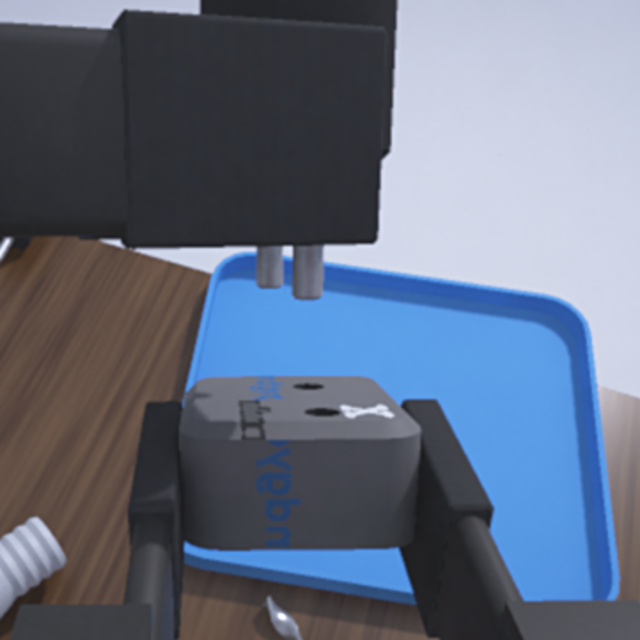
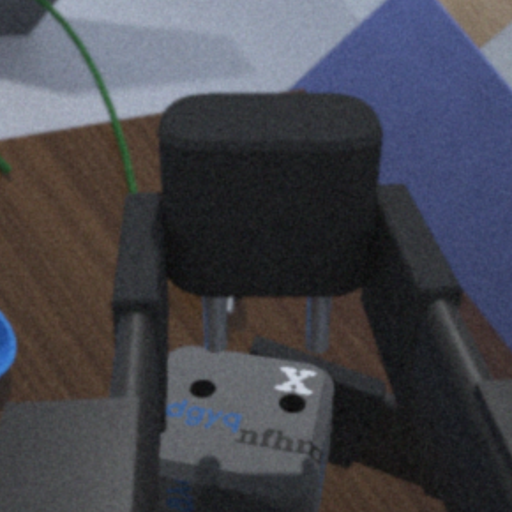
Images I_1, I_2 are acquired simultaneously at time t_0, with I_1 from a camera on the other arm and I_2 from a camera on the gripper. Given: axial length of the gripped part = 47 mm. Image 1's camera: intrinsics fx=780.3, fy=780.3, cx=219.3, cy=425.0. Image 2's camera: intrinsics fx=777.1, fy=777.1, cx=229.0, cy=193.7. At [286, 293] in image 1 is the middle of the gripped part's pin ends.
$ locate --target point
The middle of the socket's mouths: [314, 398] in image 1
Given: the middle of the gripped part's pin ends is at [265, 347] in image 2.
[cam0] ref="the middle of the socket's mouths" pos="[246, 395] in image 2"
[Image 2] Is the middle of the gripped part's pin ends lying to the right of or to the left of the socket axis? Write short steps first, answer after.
Leading end at [265, 347], socket at [246, 395]
Gap along the axis ≈ 17.9 mm
Pushed straight in, it lands at [264, 418]
Its miss has a component of 18.1 px to the right
Scale that way ≈ 4.93 px/mm
Offset = 18.1 / 4.93 = 3.7 mm
Answer: Right
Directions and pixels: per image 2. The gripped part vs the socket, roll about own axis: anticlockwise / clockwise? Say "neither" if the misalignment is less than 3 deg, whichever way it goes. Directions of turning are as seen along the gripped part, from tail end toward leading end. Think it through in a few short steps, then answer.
Across its leading end, its midline runs from [204, 347] to [327, 347]
Matched to the socket, that would run from [206, 338] to [327, 356]
So it's rolled about 13° anticlockwise
Answer: Anticlockwise
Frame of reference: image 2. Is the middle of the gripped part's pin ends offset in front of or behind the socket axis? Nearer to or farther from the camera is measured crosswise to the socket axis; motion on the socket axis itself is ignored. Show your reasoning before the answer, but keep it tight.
Image 2: leading end at [265, 347], socket at [246, 395]
Image 1: leading end at [286, 293], socket at [314, 398]
Let g be the gap along the axis, d the offset away from image 2's camera, and s the offset to the right in image 2
s ≈ 3.7 mm
In image 2 it looks 8.8 mm out along the axis: 0.73 g + 0.68 d - 0.01 s = 8.8
In image 1 it looks -4.7 mm across the axis (right is positive): 0.95 d + 0.33 s = -4.7
Solving: g = 17.9 mm, d = -6.2 mm
Answer: In front
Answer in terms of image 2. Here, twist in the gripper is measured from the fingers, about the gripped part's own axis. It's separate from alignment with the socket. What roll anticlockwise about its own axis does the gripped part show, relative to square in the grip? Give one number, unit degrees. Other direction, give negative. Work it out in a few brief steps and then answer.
Across its leading end, its midline runs from [204, 347] to [327, 347]
Square in the fingers, that would run from [204, 350] to [326, 344]
So it's rolled about 4° clockwise
Answer: -4
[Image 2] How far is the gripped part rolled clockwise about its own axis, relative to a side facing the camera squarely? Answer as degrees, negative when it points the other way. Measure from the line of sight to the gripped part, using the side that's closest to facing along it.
-2
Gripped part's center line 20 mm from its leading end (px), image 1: [288, 156]
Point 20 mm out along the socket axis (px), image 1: [317, 276]
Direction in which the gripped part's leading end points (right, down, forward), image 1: [0.01, 0.97, 0.26]
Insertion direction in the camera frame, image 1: [0.01, 0.97, 0.26]
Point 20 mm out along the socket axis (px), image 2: [247, 318]
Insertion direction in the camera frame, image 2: [0.01, 0.88, 0.47]
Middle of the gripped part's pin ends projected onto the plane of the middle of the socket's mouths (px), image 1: [285, 405]
